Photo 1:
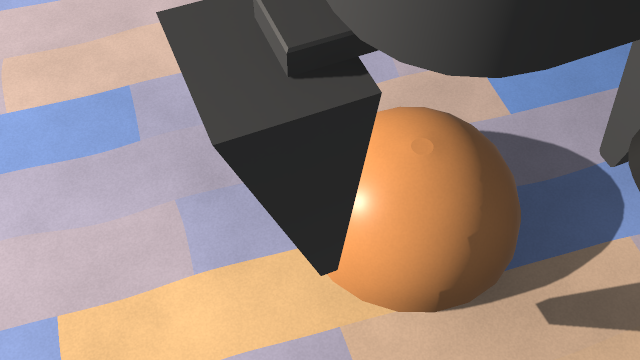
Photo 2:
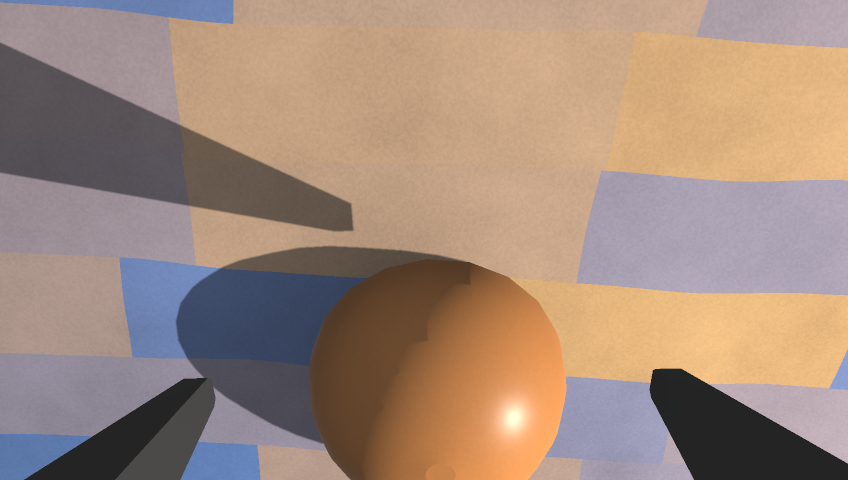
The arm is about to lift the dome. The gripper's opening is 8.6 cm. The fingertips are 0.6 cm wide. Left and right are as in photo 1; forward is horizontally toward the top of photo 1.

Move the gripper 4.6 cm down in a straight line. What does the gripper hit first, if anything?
The table
